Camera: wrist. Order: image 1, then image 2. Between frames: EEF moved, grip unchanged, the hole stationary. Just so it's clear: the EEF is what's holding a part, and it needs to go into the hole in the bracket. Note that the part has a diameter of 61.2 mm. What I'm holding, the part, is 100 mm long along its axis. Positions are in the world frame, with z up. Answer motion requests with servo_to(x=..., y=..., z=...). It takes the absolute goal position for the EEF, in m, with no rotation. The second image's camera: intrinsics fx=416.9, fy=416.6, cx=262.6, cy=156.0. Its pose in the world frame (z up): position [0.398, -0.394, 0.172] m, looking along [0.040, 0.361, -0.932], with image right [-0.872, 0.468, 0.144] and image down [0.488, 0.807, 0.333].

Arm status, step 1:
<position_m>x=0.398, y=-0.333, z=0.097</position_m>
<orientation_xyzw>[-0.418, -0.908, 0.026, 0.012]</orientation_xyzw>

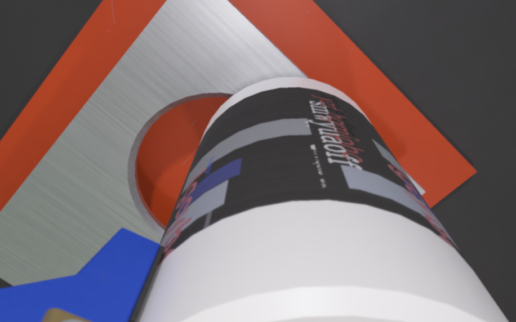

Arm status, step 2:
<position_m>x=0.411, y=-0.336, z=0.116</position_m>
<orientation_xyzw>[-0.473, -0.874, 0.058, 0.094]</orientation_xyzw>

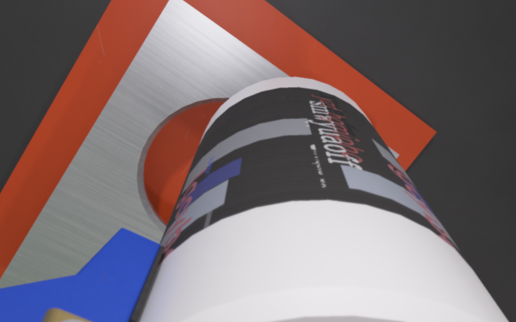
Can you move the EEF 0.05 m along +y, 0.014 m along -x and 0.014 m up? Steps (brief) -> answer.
Now at x=0.411, y=-0.336, z=0.116
Move by x=-0.014, y=0.050, z=0.014
x: 0.411 - 0.014 = 0.397
y: -0.336 + 0.050 = -0.286
z: 0.116 + 0.014 = 0.130
Answer: servo_to(x=0.397, y=-0.286, z=0.130)

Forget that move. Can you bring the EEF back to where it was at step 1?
servo_to(x=0.398, y=-0.333, z=0.097)
